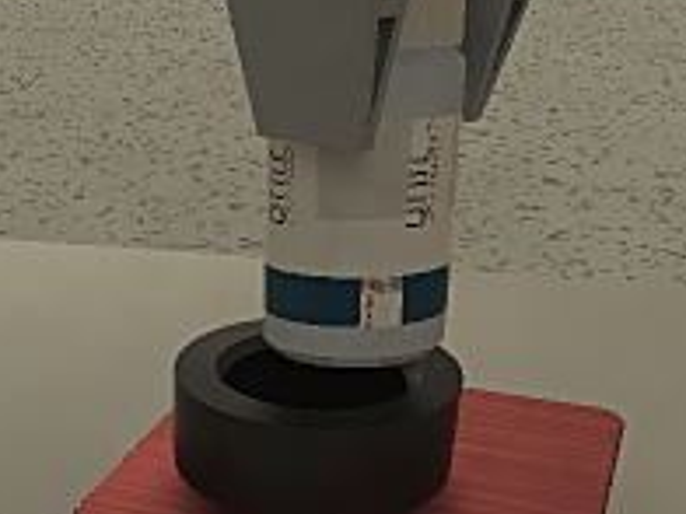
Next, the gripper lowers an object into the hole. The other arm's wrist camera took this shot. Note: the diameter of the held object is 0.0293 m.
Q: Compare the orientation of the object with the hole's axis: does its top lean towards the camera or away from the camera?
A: Away
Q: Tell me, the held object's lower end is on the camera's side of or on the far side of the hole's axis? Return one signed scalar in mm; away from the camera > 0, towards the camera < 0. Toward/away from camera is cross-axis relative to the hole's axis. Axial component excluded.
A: -4.0
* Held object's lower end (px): [352, 346]
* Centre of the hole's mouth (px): [316, 366]
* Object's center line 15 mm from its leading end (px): [356, 253]
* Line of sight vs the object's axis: 75°
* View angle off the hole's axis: 67°
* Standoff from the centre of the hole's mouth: 5.7 mm
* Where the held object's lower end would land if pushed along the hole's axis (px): [349, 377]
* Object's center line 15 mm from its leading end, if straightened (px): [360, 256]
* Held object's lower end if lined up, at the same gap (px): [319, 335]
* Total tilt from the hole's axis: 7°
